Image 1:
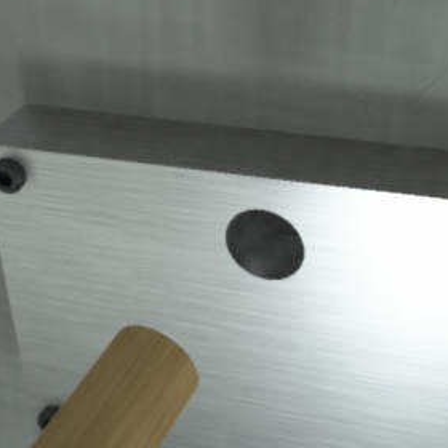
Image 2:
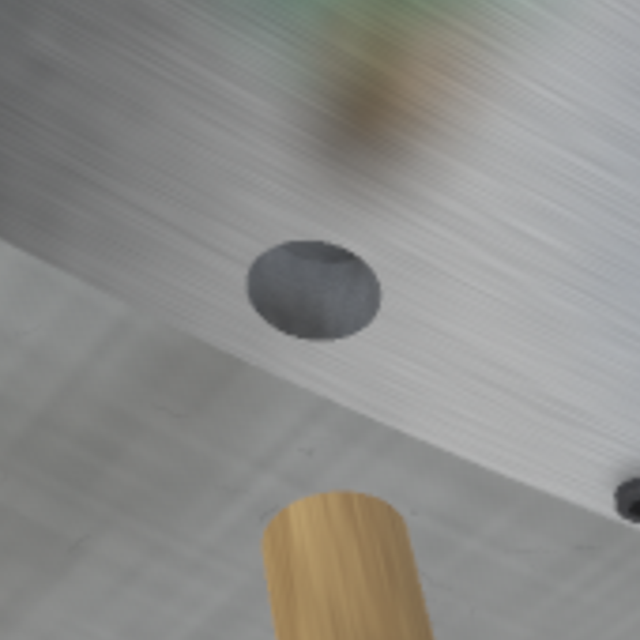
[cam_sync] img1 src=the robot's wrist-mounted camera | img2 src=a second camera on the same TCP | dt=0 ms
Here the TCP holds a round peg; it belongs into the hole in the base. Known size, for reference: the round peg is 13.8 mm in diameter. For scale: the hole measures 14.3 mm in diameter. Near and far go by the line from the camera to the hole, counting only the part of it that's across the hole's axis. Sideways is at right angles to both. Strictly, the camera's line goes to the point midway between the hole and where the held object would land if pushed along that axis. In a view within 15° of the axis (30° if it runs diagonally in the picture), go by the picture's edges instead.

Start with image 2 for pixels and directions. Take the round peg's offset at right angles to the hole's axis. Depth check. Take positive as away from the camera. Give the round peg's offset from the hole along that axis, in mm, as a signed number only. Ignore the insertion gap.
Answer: +3.2
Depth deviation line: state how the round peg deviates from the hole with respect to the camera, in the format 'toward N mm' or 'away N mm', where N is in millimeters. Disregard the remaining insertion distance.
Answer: away 3.2 mm
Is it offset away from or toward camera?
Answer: Away
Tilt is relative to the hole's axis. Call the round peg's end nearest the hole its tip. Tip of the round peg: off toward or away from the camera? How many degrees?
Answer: Away, 4°
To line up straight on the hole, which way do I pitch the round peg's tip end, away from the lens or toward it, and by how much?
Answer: Toward the lens, 4°
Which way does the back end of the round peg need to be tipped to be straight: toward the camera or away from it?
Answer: The back end needs to be tipped away from the camera.
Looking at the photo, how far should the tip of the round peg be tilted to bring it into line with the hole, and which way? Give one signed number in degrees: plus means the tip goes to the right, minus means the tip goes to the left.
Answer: 11°
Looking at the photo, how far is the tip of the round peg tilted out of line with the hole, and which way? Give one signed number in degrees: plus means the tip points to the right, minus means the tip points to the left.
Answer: -11°
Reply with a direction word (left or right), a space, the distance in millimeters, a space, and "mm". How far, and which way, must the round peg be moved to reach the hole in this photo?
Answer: left 4.4 mm
